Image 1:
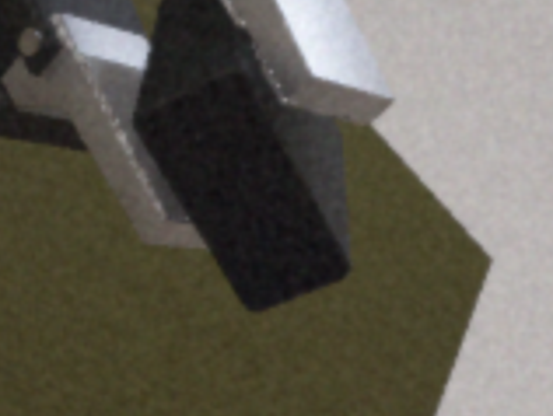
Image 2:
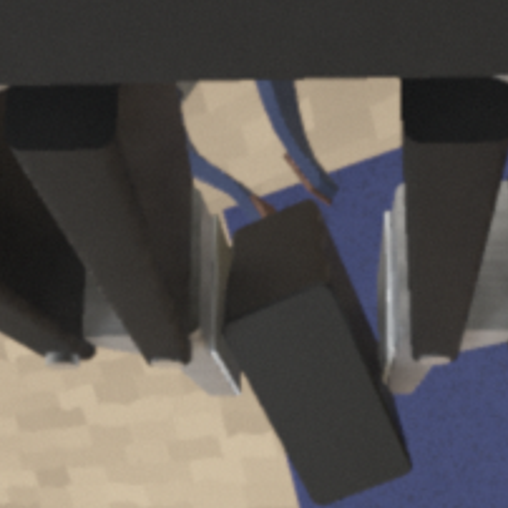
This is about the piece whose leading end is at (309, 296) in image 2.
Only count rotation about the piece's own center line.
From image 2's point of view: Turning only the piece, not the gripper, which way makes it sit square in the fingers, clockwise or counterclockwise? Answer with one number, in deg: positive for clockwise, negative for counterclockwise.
22

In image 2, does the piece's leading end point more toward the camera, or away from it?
away

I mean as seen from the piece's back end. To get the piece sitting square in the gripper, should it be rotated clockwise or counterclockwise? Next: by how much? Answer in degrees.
22° clockwise

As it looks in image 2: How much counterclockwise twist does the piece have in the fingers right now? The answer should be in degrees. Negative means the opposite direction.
22

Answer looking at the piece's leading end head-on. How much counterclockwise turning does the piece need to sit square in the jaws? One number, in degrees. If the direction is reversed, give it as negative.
22
